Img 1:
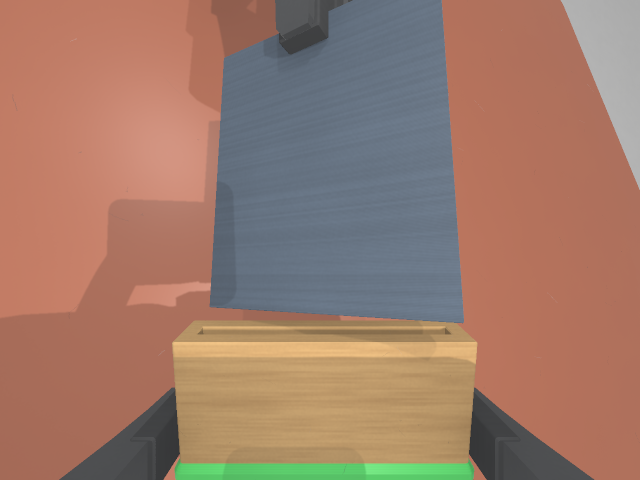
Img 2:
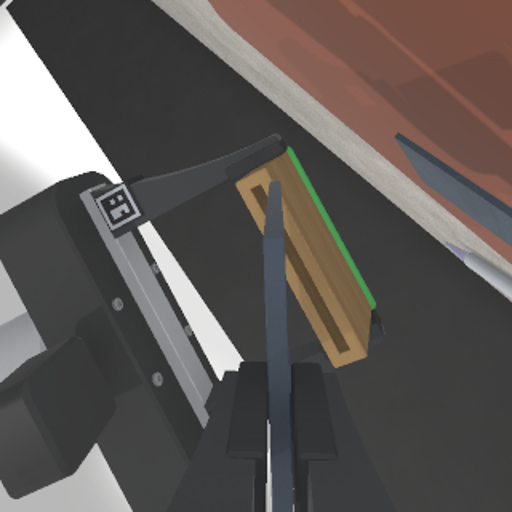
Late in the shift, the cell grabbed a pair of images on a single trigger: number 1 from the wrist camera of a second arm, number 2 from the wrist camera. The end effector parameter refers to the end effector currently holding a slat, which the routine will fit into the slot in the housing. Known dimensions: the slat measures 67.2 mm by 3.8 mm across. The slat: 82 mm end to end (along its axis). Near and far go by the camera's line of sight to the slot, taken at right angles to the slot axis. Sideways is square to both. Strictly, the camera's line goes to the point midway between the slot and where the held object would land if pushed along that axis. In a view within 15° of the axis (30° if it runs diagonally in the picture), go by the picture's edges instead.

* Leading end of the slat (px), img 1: (313, 312)
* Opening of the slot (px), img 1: (324, 330)
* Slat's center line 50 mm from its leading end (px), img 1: (314, 125)
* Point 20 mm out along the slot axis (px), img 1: (324, 258)
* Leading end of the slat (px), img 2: (278, 276)
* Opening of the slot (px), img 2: (300, 269)
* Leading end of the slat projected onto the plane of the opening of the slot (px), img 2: (283, 268)
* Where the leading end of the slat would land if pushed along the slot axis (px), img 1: (313, 340)

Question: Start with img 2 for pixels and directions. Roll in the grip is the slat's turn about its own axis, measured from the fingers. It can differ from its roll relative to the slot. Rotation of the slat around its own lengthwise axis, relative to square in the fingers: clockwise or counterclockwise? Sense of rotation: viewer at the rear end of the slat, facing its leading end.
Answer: Counterclockwise

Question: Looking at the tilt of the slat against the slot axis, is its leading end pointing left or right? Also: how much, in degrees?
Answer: Left, 10°

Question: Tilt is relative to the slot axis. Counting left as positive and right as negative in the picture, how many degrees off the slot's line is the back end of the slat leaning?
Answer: -10°

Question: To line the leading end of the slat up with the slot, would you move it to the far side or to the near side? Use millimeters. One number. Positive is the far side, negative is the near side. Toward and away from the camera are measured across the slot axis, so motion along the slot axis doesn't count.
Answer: -3

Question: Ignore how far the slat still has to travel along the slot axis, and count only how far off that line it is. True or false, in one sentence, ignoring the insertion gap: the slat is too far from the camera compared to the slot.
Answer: True, it is too far from the camera.

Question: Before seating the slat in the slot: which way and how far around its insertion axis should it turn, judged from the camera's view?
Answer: counterclockwise 27°

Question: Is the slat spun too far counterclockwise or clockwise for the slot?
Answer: Clockwise

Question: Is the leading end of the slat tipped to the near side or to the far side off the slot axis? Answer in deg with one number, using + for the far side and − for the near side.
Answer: 13

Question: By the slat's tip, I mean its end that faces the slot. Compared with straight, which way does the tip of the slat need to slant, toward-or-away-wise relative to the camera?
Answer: Toward the camera

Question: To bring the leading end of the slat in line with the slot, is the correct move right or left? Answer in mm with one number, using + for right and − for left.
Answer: 6

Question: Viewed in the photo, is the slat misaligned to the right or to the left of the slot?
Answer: Left

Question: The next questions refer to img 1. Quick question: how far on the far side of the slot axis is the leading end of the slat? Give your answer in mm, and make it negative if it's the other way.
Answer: -6

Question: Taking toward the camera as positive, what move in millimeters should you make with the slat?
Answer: -6 mm
